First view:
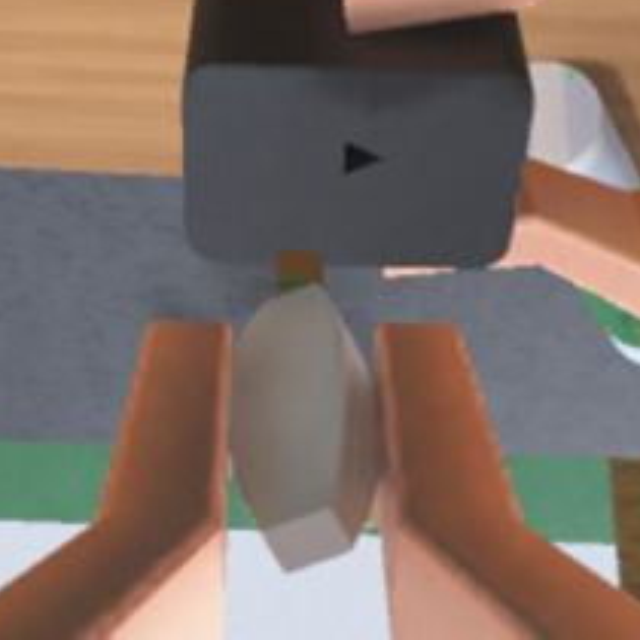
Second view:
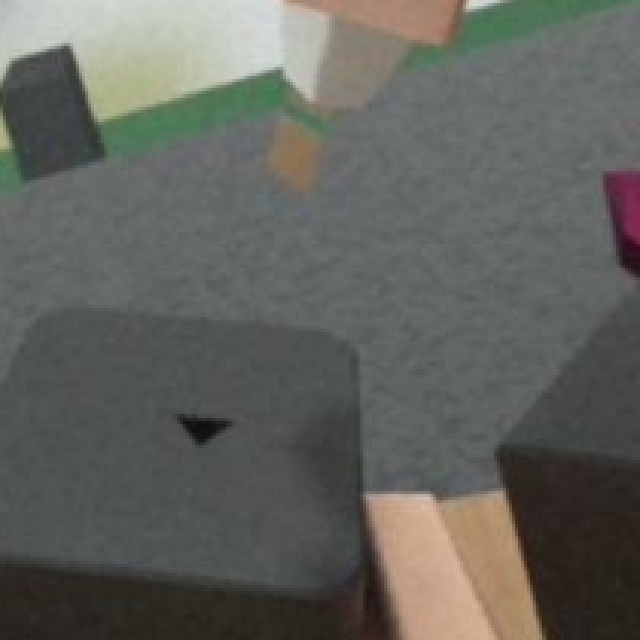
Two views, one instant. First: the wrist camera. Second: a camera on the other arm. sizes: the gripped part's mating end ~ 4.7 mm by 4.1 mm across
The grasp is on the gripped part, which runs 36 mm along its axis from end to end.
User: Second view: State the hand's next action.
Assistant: Swing the gripped part's back end 13° to the left, pivoting on its tip. Turn it 25° clockwise, as seen from its back end. Move the gripped part 6.8 mm to the left and 7.0 mm toward the viewer. Then slide it straight in.
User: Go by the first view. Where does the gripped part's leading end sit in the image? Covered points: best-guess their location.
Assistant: [298, 260]
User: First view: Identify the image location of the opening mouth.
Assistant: [357, 158]
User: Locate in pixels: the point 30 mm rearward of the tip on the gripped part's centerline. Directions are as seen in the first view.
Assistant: [305, 481]
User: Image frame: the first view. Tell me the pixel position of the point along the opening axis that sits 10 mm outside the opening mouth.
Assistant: [360, 220]
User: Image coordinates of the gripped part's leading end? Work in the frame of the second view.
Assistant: [294, 176]
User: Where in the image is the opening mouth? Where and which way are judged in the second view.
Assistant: [202, 427]
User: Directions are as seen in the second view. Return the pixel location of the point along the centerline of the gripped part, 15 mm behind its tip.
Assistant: [344, 20]
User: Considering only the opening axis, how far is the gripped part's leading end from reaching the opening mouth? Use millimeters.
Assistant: 22.0 mm
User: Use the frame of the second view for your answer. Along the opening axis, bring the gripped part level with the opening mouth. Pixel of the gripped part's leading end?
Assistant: [279, 393]
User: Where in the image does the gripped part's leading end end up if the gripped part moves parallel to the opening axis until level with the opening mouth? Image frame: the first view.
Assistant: [300, 117]
